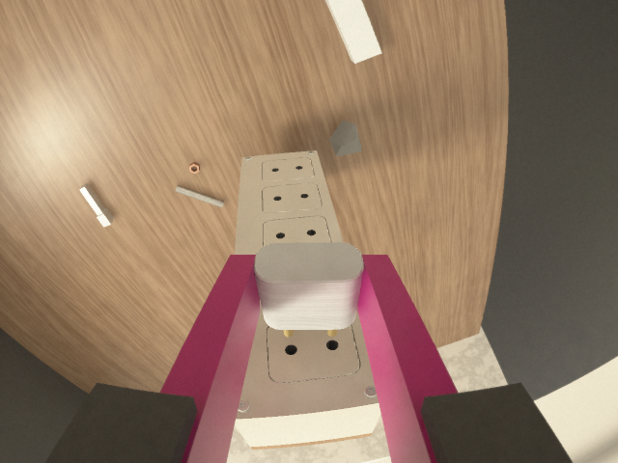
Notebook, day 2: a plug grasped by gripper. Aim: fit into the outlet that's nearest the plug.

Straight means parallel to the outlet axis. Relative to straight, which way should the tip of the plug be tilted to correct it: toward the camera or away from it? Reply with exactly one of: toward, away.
toward
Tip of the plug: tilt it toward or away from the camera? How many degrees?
Toward, 3°
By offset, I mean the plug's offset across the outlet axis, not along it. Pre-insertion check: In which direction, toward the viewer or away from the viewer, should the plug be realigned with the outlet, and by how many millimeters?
Toward the viewer, 2 mm
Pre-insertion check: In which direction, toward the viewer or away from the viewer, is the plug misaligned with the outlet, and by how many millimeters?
Away from the viewer, 2 mm
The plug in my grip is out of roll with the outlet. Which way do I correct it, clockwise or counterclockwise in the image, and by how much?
Counterclockwise, by 7°.
